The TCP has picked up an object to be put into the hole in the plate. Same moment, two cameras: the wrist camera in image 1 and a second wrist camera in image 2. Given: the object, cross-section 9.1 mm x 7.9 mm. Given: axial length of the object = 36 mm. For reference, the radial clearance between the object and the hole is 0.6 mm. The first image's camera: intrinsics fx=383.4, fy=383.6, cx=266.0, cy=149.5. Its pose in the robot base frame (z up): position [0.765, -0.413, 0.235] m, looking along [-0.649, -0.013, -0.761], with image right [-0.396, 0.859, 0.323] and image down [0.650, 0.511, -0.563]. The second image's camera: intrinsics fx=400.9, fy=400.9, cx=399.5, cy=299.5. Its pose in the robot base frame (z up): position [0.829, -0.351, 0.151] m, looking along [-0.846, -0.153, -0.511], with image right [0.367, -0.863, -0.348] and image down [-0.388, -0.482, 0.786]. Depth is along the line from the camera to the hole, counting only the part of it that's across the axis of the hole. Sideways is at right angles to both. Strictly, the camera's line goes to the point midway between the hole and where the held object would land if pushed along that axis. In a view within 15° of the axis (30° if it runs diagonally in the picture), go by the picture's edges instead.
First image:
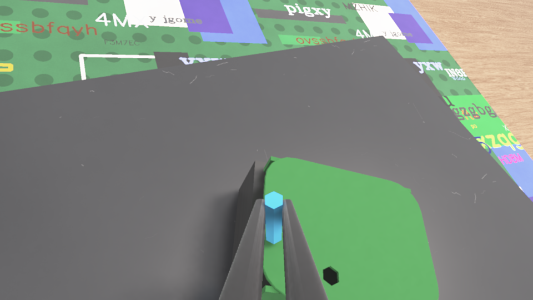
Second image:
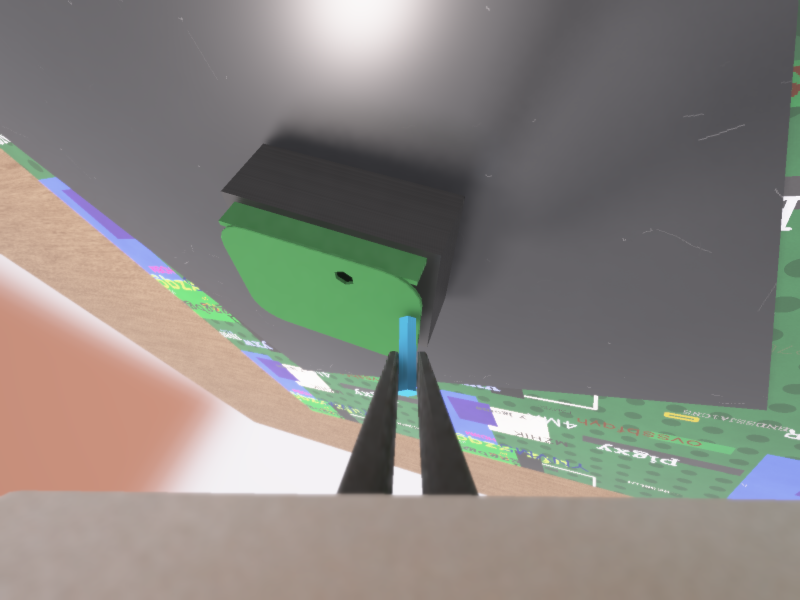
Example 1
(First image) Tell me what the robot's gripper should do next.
Tilt the object's rear end 15° down in the image and 13° away from the camera, pivoting on its tip. Move the object 34.3 mm down in the image and 12.8 mm away from the camera. Then guide it straight in.
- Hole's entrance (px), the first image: (330, 275)
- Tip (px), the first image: (273, 235)
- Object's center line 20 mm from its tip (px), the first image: (273, 217)
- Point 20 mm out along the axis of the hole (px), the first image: (349, 262)
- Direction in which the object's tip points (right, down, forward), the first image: [0.01, 0.62, 0.78]
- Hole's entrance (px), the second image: (344, 278)
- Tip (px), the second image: (407, 320)
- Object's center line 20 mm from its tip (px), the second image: (407, 358)
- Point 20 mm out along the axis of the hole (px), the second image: (325, 311)
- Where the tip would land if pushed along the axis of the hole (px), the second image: (409, 315)
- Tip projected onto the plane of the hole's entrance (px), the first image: (272, 237)
